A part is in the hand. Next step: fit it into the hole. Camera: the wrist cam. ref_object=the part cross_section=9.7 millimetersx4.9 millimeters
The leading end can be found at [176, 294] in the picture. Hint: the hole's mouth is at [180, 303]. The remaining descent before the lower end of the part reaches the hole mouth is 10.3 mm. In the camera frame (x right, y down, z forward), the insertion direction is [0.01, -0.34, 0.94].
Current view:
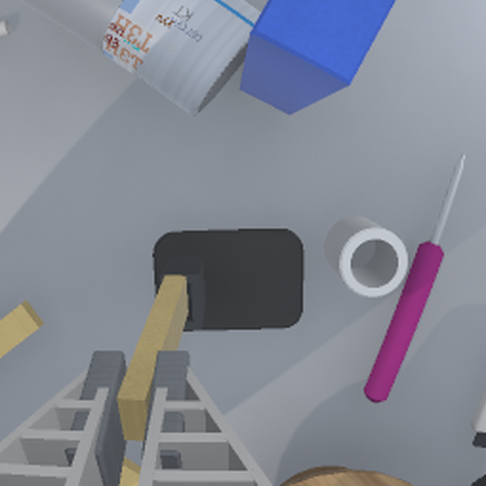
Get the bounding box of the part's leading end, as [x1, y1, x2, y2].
[164, 275, 188, 312]

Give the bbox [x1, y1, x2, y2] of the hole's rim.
[169, 283, 192, 322]

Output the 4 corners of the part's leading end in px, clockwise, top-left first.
[164, 275], [186, 275], [188, 312], [168, 311]

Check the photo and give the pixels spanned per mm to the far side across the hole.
3.7

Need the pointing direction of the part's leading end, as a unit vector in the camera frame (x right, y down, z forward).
[0.10, -0.56, 0.82]

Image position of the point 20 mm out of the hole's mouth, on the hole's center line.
[173, 329]

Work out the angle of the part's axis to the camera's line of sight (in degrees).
32

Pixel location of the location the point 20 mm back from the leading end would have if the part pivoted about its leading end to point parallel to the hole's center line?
[167, 321]

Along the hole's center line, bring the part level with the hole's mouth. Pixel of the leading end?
[180, 283]

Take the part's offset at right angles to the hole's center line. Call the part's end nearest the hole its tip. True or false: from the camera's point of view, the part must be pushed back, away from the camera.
True

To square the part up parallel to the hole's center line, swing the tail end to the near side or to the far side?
near side

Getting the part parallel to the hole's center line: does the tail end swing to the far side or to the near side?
near side

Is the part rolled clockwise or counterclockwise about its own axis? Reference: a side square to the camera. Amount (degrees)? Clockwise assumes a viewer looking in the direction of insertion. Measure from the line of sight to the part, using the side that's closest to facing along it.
20° counterclockwise
